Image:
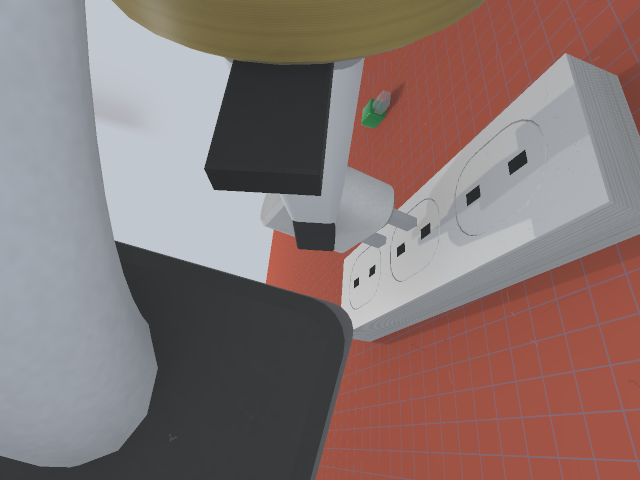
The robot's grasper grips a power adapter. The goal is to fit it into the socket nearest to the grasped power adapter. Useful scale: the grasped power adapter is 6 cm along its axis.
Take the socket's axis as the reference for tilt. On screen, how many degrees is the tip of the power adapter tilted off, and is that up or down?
7°, down

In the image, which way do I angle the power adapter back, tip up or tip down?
Tip up

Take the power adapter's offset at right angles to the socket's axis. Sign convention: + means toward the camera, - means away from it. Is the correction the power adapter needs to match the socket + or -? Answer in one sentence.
The correction is -.

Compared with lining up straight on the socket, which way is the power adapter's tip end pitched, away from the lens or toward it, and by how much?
Away from the lens, 6°

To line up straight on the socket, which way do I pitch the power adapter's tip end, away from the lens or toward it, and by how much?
Toward the lens, 6°

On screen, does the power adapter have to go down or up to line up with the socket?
Down

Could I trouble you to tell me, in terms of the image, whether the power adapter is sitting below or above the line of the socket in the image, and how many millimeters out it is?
Above, 1.2 mm

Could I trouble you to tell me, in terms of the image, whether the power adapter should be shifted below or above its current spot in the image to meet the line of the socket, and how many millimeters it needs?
Below, 1.2 mm
